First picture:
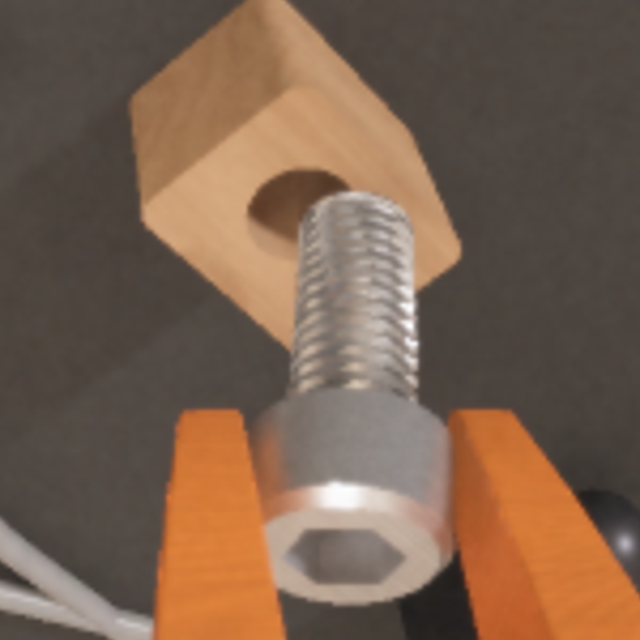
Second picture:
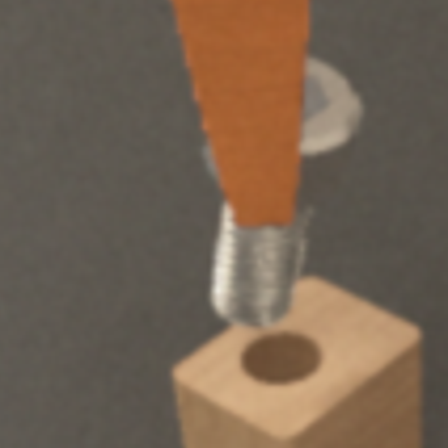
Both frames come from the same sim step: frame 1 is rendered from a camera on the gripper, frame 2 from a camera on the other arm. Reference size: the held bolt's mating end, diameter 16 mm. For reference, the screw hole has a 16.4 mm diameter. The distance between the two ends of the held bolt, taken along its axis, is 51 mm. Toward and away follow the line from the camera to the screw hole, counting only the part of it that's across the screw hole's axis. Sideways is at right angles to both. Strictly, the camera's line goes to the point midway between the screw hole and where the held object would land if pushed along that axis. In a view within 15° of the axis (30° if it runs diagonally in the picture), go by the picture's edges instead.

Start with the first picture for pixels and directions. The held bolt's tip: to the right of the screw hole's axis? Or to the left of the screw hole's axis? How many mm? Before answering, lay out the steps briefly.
Tip at (356, 229), screw hole at (301, 215)
Gap along the axis ≈ 10.5 mm
Pushed straight in, it lands at (342, 187)
Its miss has a component of 47.1 px to the right
Scale that way ≈ 6.93 px/mm
Offset = 47.1 / 6.93 = 6.8 mm
=> Right, 6.8 mm
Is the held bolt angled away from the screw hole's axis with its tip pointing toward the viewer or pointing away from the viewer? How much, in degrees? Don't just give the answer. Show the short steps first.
If it were straight, the held bolt would be seen about 37° from end-on
It's seen about 45° from end-on
Its back end leans 45 - 37 = 8° away from the viewer, so its tip points toward the viewer
=> Toward, 8°
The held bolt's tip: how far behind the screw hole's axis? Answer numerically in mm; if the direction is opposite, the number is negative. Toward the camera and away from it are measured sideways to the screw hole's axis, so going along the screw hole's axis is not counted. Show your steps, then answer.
The first picture: tip at (356, 229), screw hole at (301, 215)
The second picture: tip at (251, 300), screw hole at (281, 357)
Let g be the gap along the axis, d the offset away from the first picture's camera, and s the offset to the right in the first picture
s ≈ 6.8 mm
In the first picture it looks 3.9 mm out along the axis: 0.59 g + 0.81 d - 0.03 s = 3.9
In the second picture it looks -4.8 mm across the axis (right is positive): 0.94 d - 0.35 s = -4.8
Solving: g = 10.5 mm, d = -2.6 mm
=> -2.6
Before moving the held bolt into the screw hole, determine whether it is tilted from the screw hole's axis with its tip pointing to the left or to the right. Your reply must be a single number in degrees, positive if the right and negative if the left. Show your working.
Tip at (356, 229)
50 mm back along its center line: (344, 551)
If it were straight, that would be at (442, 501)
The difference has a component of 108.7 px to the left
At about 9.1 px/mm, that's 108.7 / 9.1 = 11.9 mm
Its back end leans asin(11.9 / 50) = 14° that way, so its tip points to the right
=> 14
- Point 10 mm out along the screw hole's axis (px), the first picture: (313, 256)
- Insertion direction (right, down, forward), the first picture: [0.00, -0.67, 0.75]
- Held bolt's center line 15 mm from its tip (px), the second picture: (261, 246)
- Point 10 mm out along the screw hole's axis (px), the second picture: (278, 317)
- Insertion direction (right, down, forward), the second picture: [0.08, 0.72, 0.69]
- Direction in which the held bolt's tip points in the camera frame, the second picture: [-0.12, 0.58, 0.81]
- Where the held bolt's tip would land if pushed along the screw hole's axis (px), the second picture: (255, 342)
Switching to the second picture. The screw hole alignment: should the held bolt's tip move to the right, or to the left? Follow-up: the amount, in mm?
Right, 4.7 mm
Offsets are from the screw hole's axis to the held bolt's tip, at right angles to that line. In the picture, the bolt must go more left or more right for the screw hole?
More right
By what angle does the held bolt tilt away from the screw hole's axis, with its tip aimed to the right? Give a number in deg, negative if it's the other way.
-11
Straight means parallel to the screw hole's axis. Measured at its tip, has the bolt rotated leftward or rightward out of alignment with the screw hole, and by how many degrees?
Leftward, 11°
